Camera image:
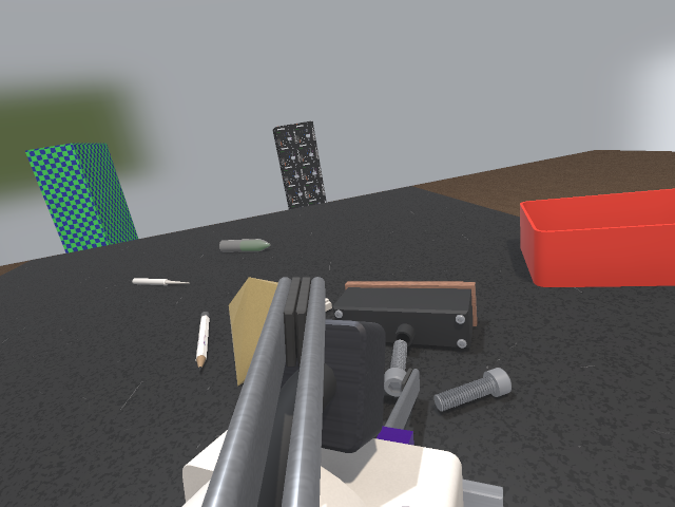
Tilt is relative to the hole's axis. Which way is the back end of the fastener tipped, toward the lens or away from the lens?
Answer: Toward the lens
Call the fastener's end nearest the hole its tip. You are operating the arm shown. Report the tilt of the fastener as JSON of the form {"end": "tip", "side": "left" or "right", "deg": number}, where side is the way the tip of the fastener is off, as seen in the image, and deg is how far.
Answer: {"end": "tip", "side": "left", "deg": 8}
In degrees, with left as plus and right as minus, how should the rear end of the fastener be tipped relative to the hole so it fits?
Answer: +8°
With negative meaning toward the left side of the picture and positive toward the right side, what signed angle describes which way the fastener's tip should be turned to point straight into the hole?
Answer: +8°
